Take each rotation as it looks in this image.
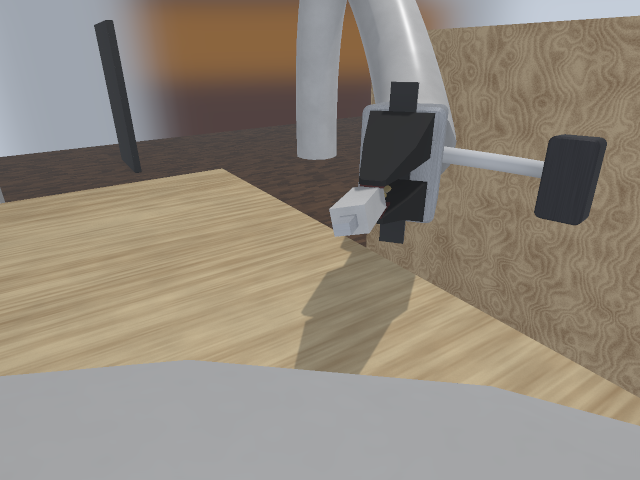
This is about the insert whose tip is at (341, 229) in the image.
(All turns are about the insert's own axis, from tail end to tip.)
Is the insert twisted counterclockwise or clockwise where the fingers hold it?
Counterclockwise
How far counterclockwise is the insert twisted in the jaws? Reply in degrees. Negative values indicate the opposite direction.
14
